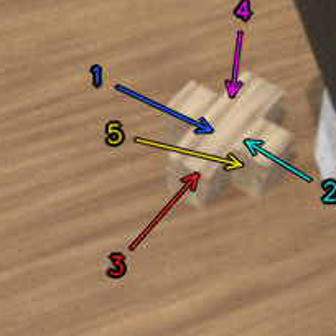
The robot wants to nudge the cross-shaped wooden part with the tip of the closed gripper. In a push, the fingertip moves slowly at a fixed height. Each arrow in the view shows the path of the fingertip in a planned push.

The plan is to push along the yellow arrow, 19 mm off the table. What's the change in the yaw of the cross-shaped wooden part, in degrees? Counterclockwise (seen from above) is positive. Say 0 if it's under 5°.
38
